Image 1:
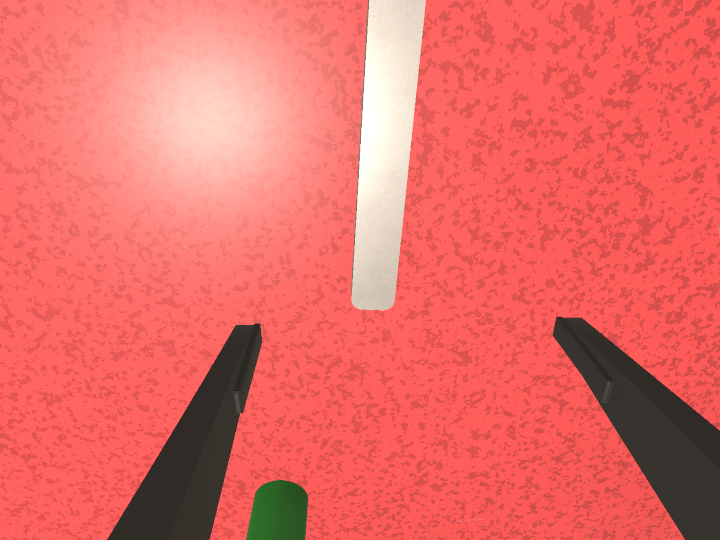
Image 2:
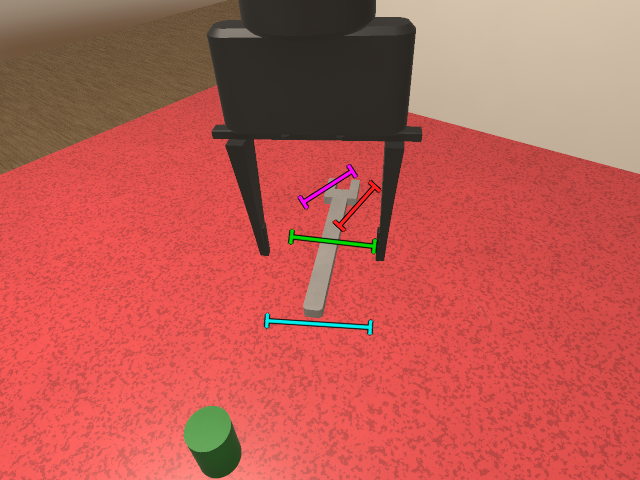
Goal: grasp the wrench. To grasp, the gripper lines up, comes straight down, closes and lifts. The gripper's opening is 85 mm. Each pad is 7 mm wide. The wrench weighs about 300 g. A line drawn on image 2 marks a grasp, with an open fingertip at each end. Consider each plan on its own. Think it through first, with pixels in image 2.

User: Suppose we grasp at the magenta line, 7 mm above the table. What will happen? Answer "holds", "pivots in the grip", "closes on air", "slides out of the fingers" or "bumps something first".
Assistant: Open fingertips: [303, 202] and [352, 171]
Way in: clear.
The fingers overlap it by 3 mm from their tips.
Width at the pads: 21 mm
Once gripped, the pads press on it about 15° from head-on.
Weight: about 300 g
Center of mass: [332, 230], 84 mm horizontally from the middle of where it's gripped
That's more twist than the pads can resist.
Answer: pivots in the grip

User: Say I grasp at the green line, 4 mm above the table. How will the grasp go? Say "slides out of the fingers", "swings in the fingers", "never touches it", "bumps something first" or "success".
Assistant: Open fingertips: [291, 236] and [374, 246]
Way in: clear.
The fingers overlap it by 5 mm from their tips.
Width at the pads: 16 mm
Once gripped, the pads press on it head-on.
Weight: about 300 g
Center of mass: [332, 230], 16 mm horizontally from the middle of where it's gripped
The pads can hold that.
Answer: success
